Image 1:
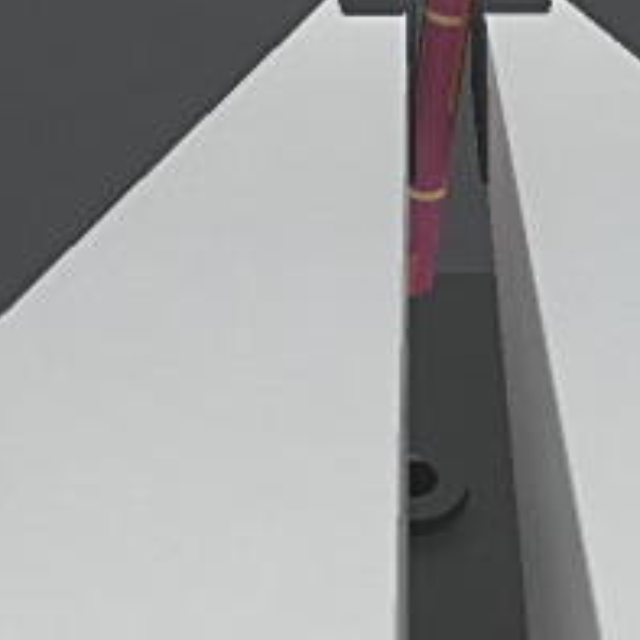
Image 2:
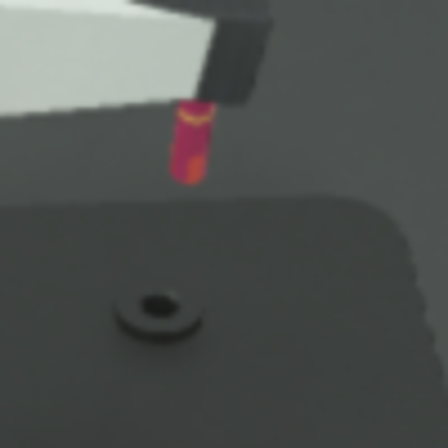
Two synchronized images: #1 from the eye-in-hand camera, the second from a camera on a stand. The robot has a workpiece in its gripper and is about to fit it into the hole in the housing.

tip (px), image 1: (408, 284)
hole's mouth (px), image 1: (412, 476)
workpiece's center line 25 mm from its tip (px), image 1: (443, 36)
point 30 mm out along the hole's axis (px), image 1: (408, 194)
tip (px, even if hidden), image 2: (187, 173)
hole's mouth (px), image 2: (159, 304)
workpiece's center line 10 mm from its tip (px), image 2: (195, 111)
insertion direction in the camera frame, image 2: [-0.08, 0.78, 0.62]
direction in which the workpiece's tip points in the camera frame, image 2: [-0.12, 0.69, 0.71]
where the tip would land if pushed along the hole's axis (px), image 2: (176, 302)
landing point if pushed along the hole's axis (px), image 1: (411, 459)

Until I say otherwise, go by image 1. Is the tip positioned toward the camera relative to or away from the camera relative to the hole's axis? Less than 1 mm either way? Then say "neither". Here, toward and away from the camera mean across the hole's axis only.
away

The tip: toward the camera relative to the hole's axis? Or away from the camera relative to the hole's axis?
away
